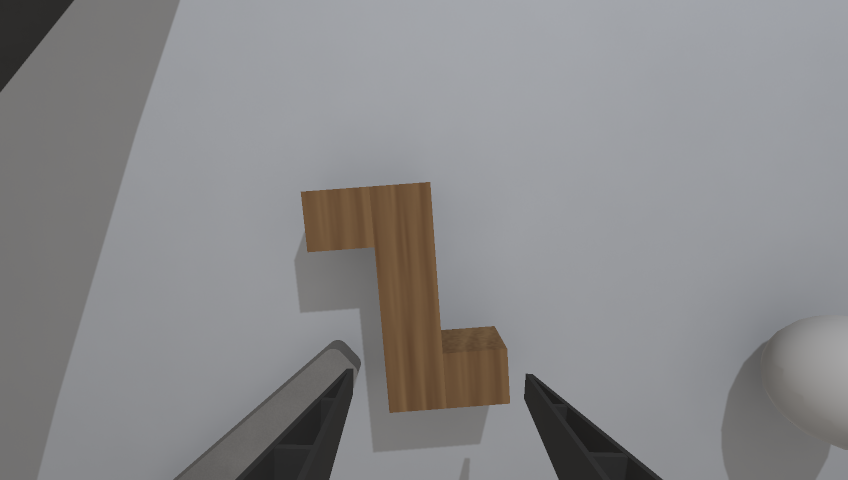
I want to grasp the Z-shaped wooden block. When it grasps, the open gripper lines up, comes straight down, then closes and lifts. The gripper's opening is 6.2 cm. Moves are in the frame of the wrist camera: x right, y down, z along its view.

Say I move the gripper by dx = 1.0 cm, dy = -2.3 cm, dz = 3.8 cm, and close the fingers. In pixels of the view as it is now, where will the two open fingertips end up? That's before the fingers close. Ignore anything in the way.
(390, 301) and (526, 306)

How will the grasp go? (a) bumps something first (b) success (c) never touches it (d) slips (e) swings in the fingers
a

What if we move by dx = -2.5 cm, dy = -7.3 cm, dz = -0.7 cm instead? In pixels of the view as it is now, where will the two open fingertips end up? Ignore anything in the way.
(276, 176) and (457, 182)

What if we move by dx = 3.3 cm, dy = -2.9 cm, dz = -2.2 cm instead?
(447, 311) and (648, 318)

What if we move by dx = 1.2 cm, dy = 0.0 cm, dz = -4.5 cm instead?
(368, 443) and (614, 449)
